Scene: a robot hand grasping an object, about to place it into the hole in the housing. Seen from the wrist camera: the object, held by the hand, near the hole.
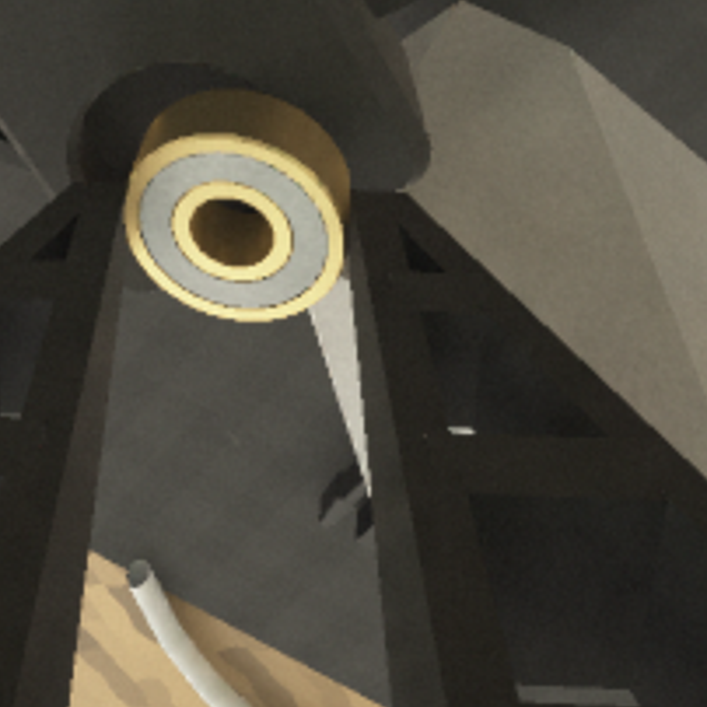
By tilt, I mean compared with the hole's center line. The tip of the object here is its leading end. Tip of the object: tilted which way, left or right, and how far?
9° to the right
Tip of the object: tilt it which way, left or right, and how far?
9° to the left
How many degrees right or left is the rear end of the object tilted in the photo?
9° left.
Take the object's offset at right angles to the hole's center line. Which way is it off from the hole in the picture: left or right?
Right
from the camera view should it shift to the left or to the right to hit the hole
to the left
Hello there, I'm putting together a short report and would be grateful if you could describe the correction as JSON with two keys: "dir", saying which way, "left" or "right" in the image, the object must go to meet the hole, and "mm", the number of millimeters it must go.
{"dir": "left", "mm": 6.0}
